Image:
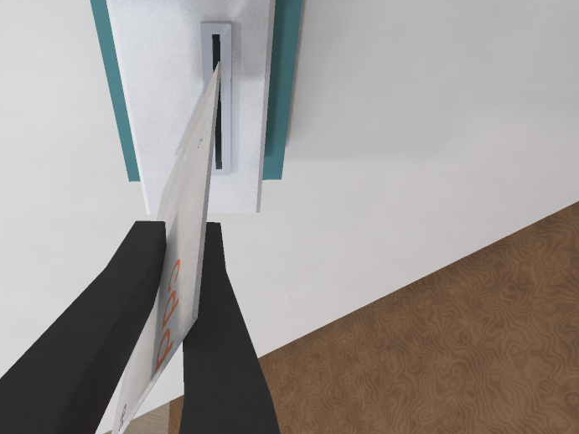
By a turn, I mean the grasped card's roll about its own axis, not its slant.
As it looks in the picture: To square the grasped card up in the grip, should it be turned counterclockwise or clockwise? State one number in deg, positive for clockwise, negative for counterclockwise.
-22.5

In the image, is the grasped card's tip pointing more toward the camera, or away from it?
Away
